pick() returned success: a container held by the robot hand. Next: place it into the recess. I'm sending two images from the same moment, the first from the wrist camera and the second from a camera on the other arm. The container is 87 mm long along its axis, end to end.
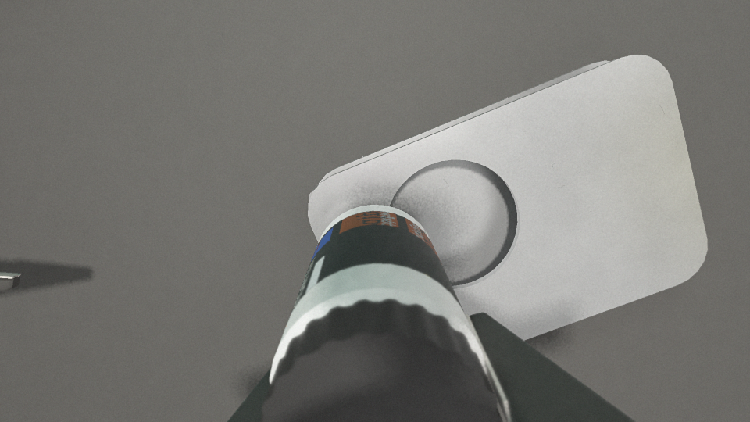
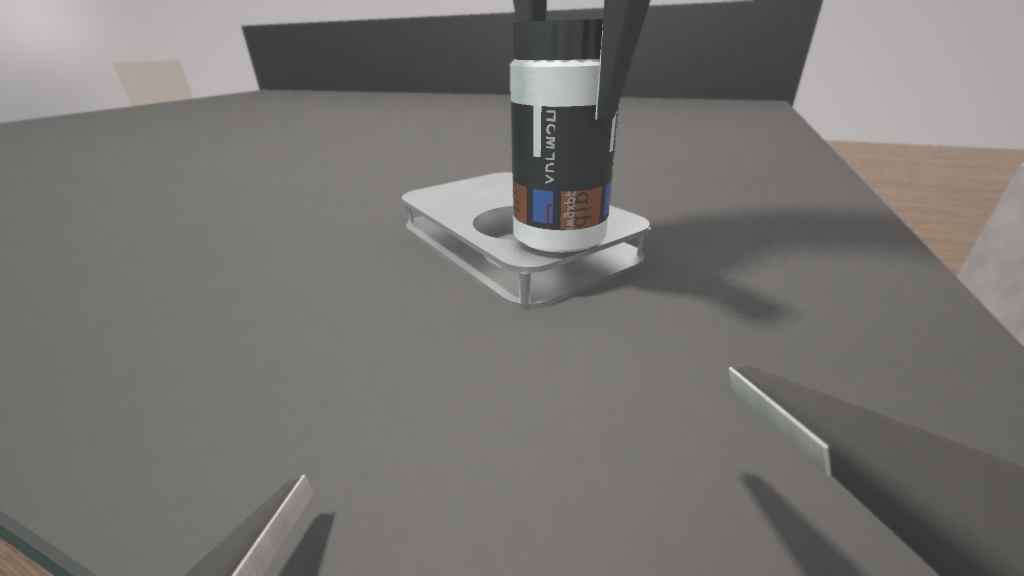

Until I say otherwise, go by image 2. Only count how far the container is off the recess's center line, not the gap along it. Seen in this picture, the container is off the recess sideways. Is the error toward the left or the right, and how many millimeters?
Toward the right, 20.4 mm
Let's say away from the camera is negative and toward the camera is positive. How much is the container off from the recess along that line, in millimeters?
+24.4 mm
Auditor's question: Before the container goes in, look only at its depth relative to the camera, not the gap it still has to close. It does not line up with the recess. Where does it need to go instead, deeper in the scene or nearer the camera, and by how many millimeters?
Deeper in the scene, 24.4 mm
